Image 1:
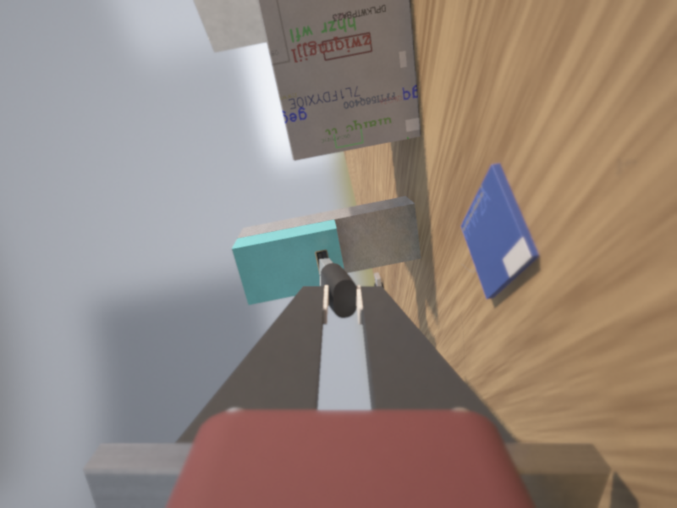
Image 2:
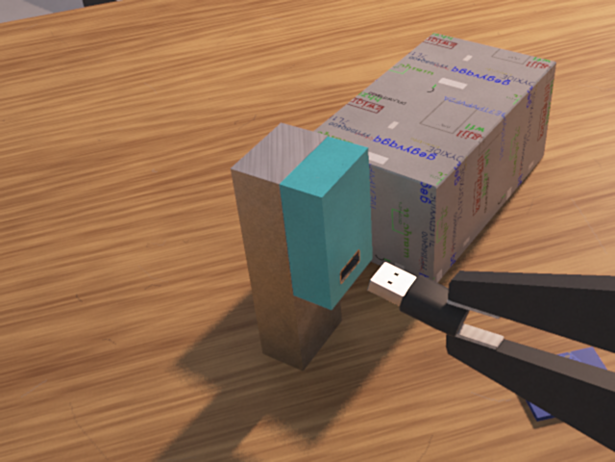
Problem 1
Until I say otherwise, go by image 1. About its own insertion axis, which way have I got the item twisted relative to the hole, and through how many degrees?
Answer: Clockwise, through 10 degrees.
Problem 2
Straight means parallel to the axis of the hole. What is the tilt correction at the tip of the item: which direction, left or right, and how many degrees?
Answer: Right, 12°
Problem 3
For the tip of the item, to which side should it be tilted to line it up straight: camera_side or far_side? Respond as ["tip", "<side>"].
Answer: ["tip", "camera_side"]
